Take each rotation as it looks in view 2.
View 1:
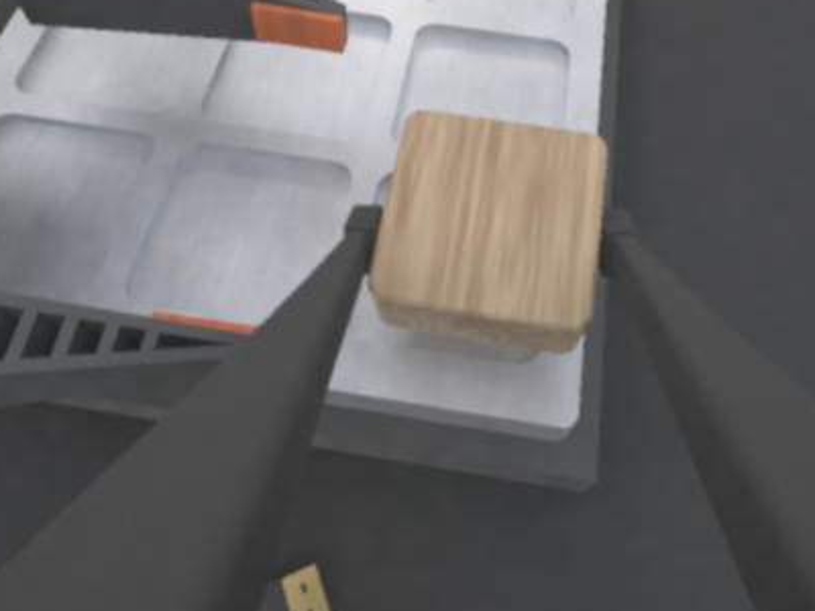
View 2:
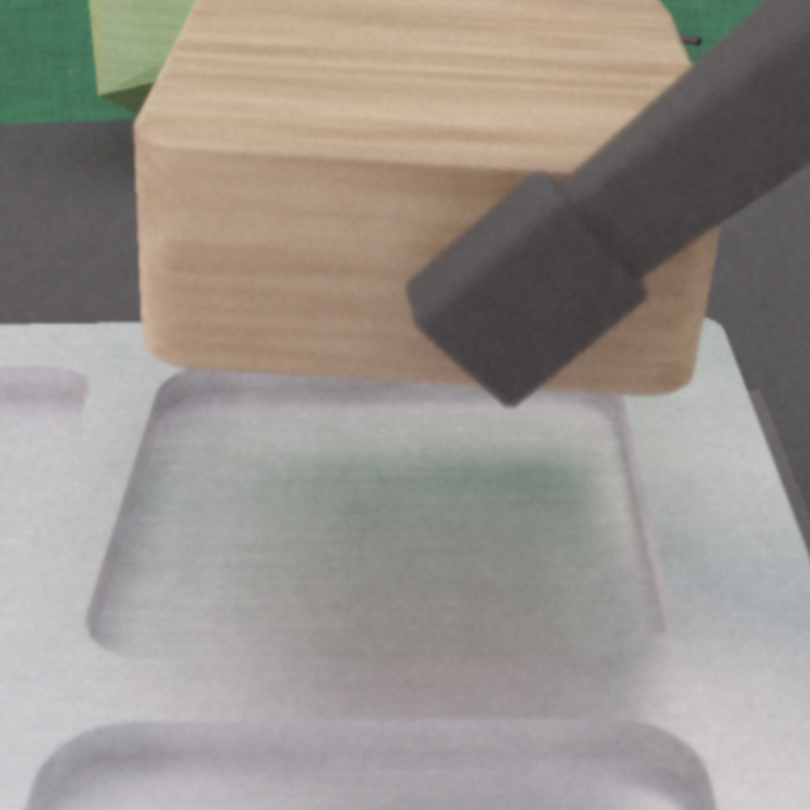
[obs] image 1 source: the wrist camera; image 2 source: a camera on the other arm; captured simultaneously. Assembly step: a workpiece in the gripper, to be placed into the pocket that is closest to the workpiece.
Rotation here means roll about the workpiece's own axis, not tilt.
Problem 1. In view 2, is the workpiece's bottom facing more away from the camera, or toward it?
Away
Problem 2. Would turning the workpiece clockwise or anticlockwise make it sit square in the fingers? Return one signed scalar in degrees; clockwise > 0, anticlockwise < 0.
-8
